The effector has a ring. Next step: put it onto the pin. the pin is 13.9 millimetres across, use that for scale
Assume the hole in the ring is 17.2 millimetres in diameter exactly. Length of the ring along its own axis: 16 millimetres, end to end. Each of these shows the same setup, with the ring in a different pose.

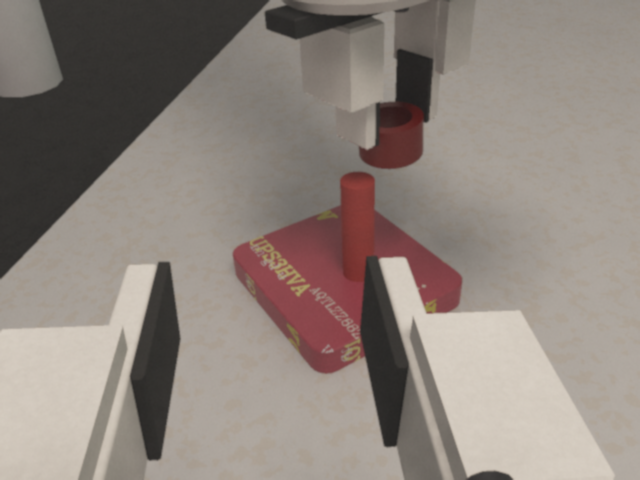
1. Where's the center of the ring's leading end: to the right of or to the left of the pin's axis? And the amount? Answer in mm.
13.2 mm right
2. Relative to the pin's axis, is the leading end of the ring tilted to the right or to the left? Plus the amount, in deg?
3° right
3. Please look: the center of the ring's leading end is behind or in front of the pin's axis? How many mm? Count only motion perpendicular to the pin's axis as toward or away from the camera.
8.6 mm behind
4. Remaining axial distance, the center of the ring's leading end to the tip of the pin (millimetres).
7.8 mm

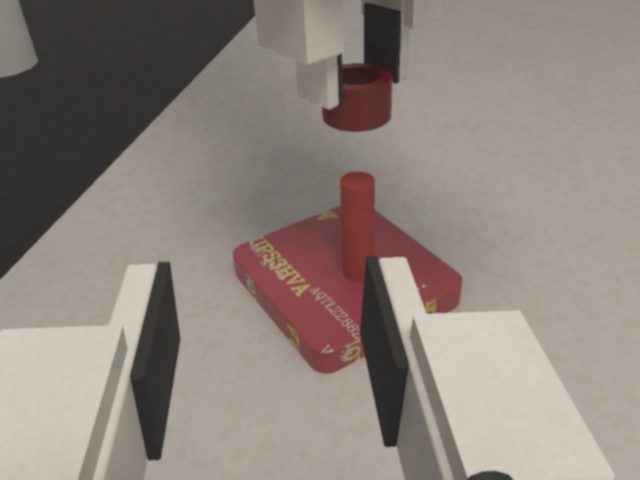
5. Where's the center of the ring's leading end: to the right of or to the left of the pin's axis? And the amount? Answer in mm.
0.0 mm
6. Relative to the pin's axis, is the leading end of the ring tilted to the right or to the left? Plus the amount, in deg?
0°
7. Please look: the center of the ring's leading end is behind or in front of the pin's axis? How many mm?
0.0 mm
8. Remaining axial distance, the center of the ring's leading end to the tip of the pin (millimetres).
27.2 mm

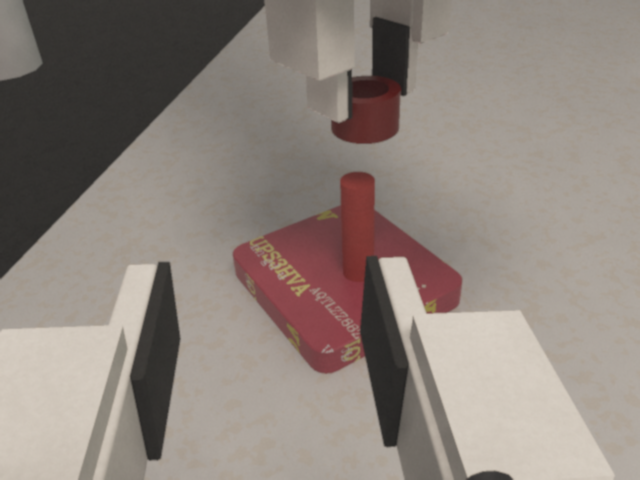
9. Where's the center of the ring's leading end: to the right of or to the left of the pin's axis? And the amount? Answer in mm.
3.1 mm right
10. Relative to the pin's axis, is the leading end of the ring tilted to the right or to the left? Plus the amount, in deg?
0°
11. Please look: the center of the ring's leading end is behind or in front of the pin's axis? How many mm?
0.8 mm behind
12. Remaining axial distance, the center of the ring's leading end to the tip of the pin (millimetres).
22.0 mm

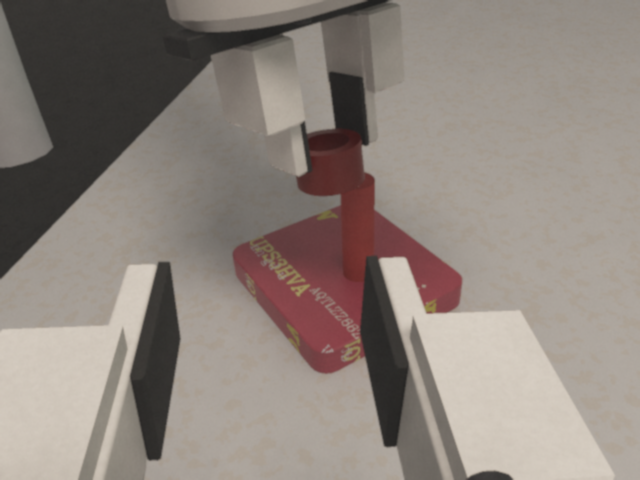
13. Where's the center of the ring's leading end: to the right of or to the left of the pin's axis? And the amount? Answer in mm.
10.2 mm left
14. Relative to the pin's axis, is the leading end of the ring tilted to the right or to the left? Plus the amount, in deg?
5° right
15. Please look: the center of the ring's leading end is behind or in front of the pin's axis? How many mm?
12.2 mm in front
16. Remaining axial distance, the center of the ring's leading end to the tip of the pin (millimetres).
7.4 mm

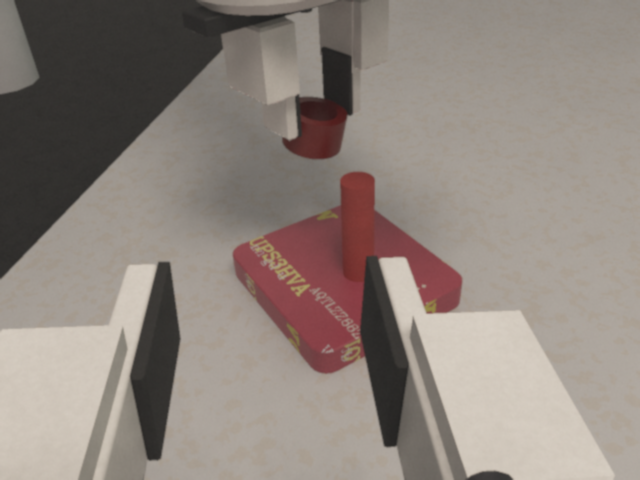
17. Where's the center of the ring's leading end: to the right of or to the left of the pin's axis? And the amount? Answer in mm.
18.4 mm left
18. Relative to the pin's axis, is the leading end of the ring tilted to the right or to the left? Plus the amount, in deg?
12° left
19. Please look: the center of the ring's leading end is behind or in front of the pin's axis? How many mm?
24.1 mm behind
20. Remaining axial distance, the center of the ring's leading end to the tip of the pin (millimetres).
4.4 mm

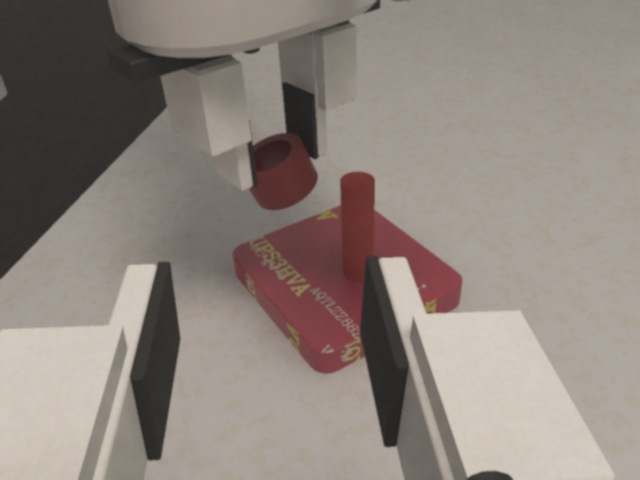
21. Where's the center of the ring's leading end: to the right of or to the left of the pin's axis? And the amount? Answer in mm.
27.4 mm left
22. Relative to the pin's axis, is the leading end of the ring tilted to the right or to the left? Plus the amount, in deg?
19° right
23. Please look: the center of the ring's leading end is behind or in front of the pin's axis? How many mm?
10.3 mm in front
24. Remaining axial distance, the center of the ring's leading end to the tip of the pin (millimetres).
4.9 mm
